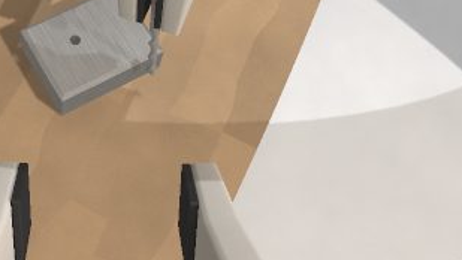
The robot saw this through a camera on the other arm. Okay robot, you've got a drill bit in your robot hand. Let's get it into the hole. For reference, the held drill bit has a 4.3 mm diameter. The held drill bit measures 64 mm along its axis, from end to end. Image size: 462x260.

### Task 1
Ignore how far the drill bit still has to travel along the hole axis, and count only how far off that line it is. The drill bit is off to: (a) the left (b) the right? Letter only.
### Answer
b

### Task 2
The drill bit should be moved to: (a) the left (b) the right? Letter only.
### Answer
a

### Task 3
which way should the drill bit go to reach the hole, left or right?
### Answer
left

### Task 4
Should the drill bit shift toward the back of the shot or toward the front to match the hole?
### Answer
Toward the back

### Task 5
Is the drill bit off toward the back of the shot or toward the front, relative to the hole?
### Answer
Toward the front

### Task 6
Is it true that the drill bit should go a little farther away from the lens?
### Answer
Yes

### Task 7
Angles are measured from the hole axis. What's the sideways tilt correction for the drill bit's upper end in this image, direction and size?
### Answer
Right, 5°

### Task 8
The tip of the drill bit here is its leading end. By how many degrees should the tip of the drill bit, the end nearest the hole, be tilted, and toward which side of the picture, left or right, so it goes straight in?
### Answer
5° to the left
